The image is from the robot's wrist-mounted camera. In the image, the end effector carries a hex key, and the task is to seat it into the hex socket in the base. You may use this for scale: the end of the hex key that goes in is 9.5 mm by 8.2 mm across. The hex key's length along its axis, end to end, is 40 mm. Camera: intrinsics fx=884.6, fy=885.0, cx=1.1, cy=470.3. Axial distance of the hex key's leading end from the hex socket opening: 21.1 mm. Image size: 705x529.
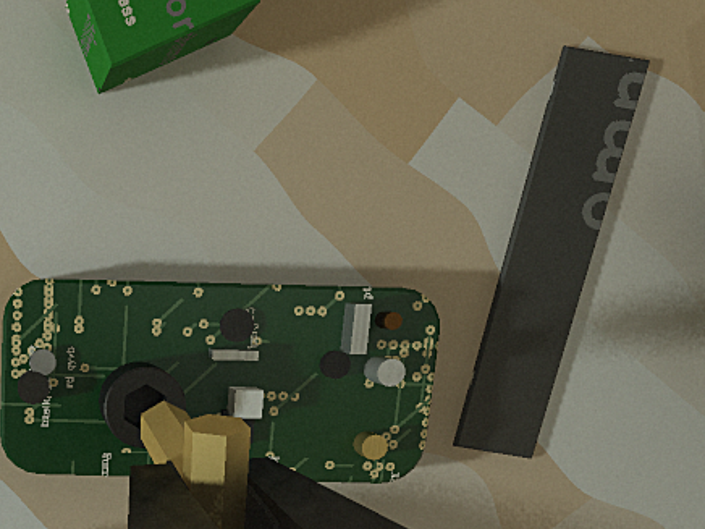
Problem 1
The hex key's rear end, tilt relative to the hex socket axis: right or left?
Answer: Right
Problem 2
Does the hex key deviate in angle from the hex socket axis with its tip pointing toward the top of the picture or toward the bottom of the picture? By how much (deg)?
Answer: Up, 10°
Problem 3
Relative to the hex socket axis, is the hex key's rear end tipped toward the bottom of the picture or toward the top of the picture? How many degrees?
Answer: Down, 10°
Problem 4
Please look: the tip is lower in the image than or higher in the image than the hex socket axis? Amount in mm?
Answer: Higher, 0.1 mm
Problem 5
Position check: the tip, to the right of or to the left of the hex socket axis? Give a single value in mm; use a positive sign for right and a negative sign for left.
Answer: 0.1
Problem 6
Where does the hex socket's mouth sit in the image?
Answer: [145, 408]
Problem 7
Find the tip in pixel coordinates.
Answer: [162, 423]
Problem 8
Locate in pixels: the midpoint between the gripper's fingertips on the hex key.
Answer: [196, 488]
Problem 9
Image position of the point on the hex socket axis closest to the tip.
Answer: [161, 424]
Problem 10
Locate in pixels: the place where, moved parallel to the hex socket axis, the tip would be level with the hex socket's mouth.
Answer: [146, 407]
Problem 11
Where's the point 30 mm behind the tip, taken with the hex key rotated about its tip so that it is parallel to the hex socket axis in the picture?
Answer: [194, 455]
